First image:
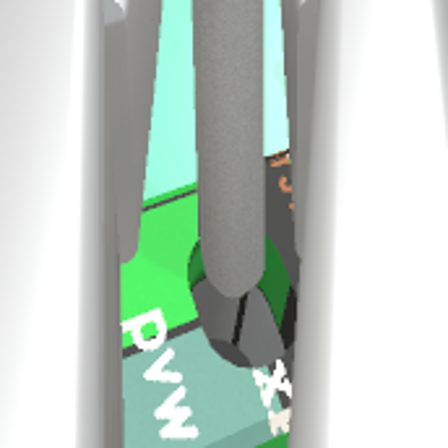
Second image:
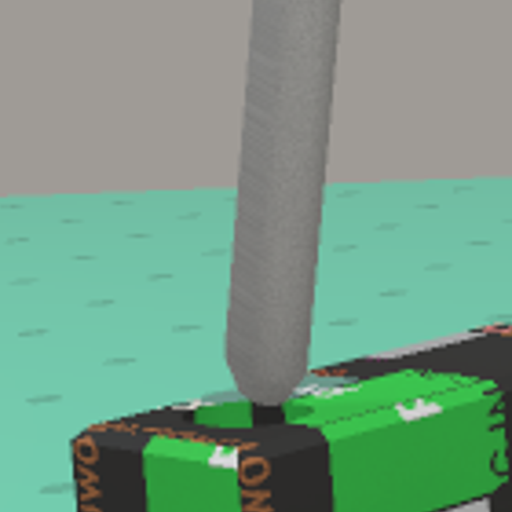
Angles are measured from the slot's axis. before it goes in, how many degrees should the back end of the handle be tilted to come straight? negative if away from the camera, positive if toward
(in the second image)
-11.5°

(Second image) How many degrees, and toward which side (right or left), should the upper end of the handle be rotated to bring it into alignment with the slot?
9.0° to the left

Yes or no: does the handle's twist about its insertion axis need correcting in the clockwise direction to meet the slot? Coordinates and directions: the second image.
No

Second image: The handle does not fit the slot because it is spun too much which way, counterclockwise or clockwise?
clockwise

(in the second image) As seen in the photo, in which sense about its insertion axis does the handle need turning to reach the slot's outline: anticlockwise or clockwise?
anticlockwise

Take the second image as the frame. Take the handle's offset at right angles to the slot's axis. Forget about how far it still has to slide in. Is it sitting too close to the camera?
Yes

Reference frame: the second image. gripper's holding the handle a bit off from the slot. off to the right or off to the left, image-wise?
to the right

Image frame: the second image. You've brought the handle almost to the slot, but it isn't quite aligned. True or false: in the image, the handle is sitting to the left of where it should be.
False

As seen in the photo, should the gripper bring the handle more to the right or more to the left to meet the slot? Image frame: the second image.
It should bring it more to the left.
